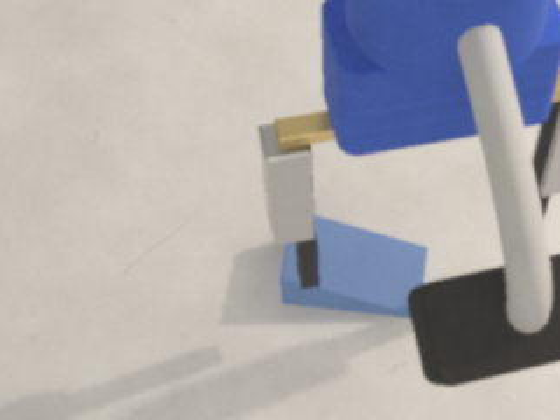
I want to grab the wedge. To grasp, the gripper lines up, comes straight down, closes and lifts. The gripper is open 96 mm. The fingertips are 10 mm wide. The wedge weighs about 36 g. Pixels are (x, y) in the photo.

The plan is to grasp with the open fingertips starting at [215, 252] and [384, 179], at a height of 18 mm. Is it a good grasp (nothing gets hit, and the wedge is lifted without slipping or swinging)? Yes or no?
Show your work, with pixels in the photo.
Way in: clear.
The fingers overlap it by 6 mm from their tips.
They meet a corner or a slope.
That's too steep for friction to hold.
Answer: No
